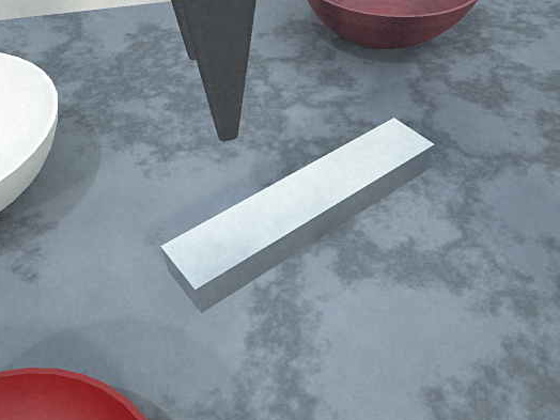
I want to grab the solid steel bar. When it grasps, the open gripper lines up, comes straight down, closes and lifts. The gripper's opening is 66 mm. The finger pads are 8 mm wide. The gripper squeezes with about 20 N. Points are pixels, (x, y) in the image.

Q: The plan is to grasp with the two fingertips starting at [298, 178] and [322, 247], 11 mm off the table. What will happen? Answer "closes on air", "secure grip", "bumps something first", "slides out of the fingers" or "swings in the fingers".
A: slides out of the fingers
